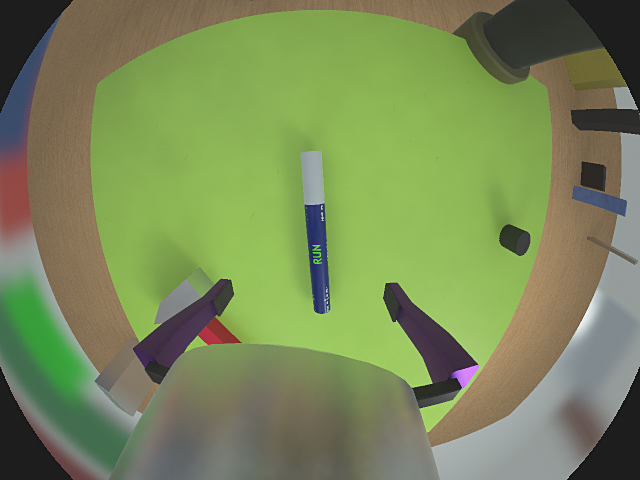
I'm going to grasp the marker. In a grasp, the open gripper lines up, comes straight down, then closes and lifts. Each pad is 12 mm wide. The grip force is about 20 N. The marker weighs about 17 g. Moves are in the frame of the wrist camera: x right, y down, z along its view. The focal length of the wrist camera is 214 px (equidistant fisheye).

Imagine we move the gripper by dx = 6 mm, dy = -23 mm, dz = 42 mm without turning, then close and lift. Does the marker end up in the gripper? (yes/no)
no

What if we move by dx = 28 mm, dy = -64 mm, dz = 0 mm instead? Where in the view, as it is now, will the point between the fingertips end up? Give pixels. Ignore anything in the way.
(352, 188)

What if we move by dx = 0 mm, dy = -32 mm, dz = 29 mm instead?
(308, 239)

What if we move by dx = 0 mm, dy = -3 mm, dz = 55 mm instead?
(310, 273)

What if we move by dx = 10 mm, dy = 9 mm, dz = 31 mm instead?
(321, 293)
